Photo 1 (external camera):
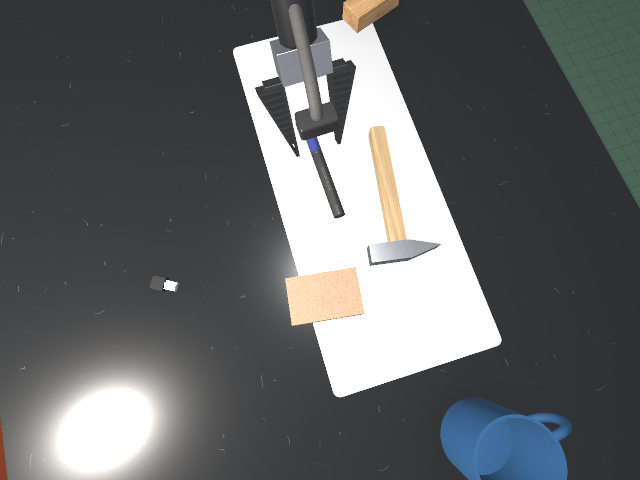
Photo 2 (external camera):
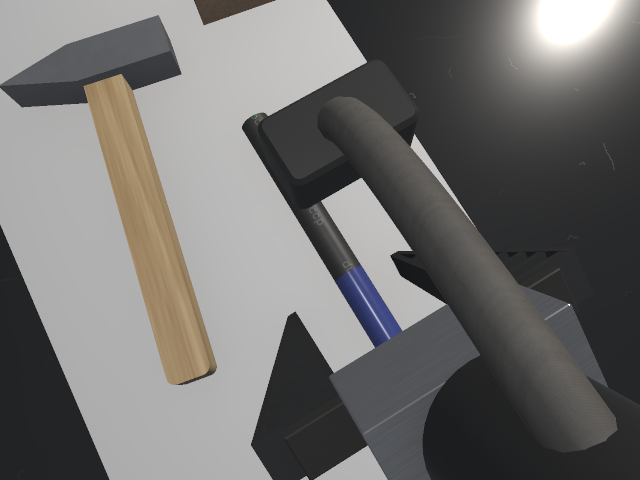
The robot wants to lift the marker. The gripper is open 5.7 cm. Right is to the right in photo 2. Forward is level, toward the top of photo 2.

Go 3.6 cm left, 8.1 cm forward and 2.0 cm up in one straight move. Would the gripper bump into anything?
No
